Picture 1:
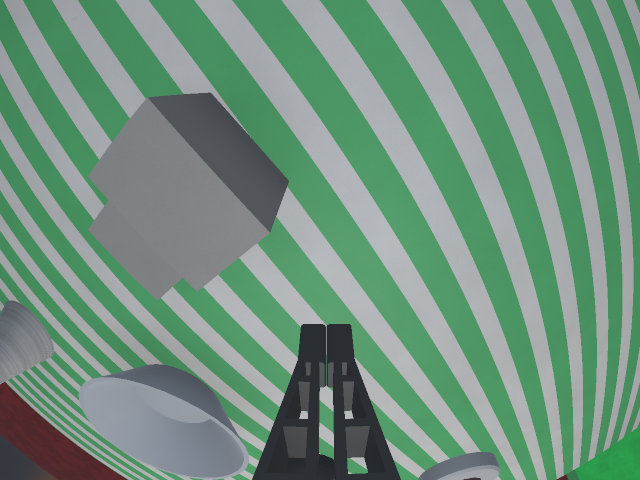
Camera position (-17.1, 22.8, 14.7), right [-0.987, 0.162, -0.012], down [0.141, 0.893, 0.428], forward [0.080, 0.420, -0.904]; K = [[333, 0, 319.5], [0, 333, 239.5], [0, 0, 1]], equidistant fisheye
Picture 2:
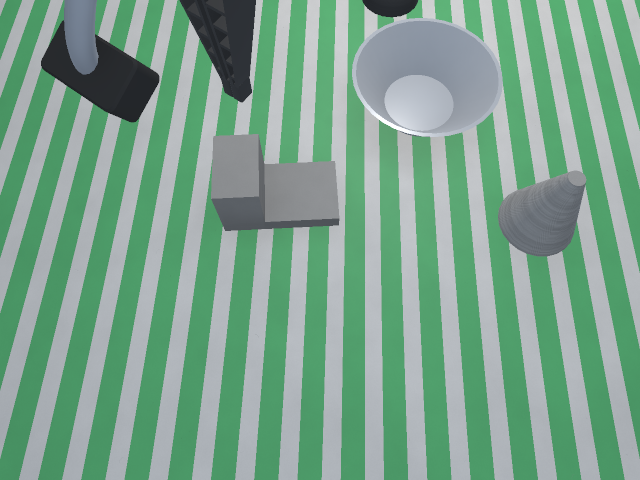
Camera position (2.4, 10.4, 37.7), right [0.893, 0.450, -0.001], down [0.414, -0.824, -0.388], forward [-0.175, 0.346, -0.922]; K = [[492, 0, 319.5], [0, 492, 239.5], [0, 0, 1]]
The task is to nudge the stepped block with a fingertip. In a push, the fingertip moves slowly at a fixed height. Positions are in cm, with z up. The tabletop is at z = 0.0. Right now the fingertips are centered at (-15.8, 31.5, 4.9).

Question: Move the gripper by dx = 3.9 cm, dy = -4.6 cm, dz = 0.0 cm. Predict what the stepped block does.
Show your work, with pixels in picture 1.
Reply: The push goes from (326, 337) to (195, 248).
In picture 1, it goes mostly left.
The center of mass is at (185, 194). Projected to the push's height, it's at (157, 218).
The push's line passes through the center of mass.
Pushing left, through the center of mass, slides it with almost no turn.
Answer: It slides along with almost no turn.
